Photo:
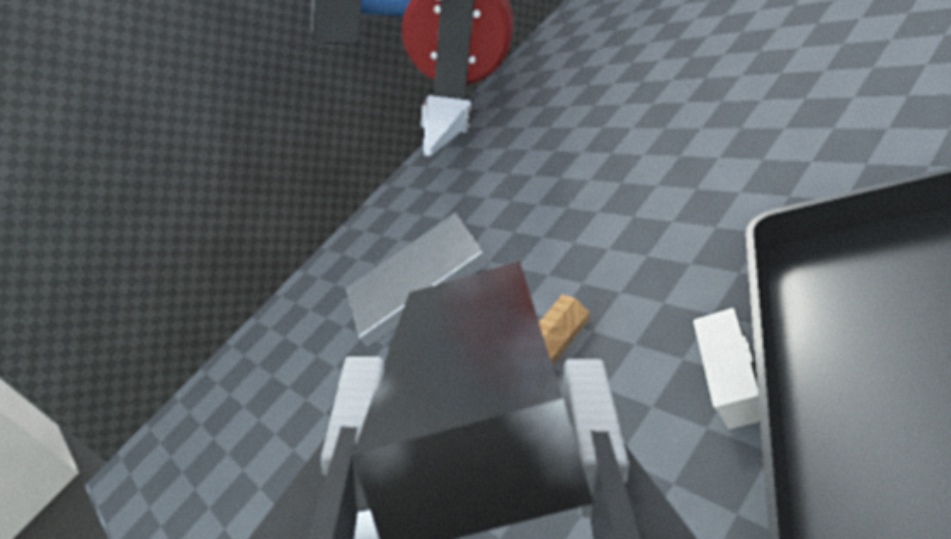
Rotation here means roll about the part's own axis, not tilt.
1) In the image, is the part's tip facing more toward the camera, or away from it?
Away
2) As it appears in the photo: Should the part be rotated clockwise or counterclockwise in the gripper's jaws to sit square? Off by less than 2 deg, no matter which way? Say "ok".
Clockwise
